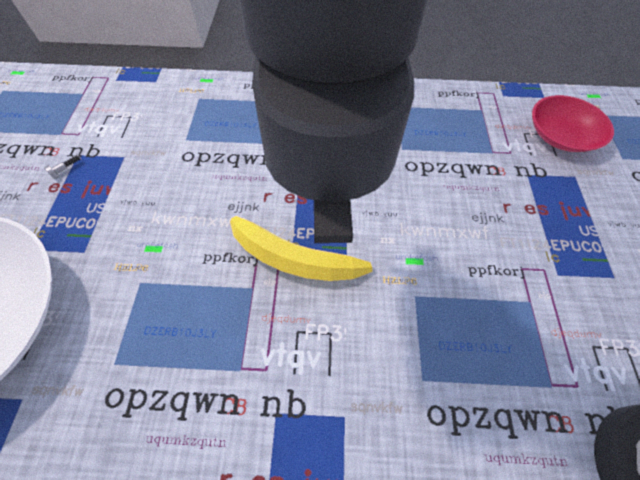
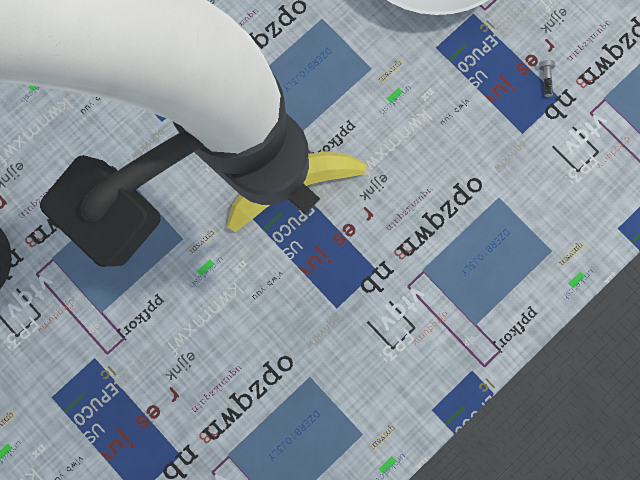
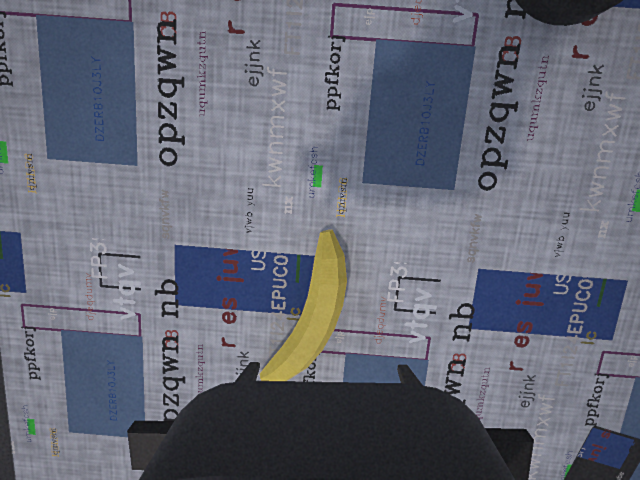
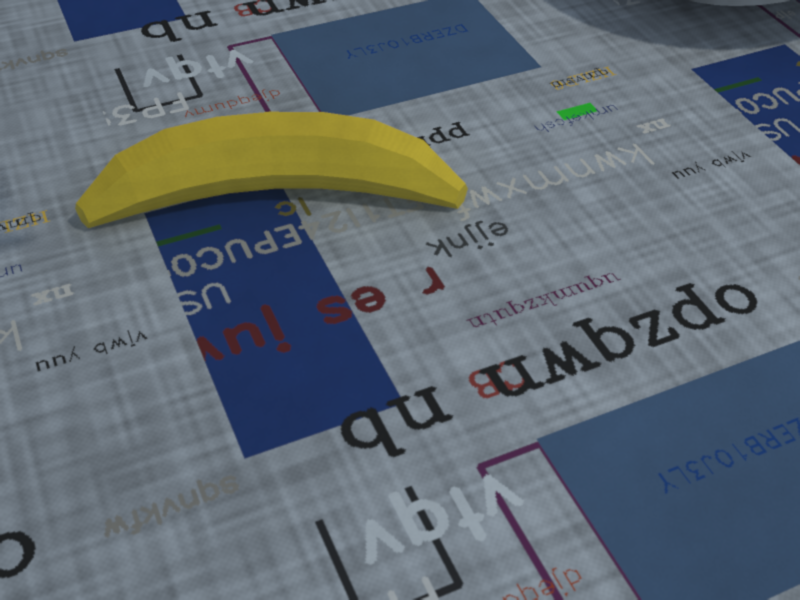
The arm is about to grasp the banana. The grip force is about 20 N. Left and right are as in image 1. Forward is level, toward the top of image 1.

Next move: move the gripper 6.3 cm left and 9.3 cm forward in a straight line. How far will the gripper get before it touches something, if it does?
All the way
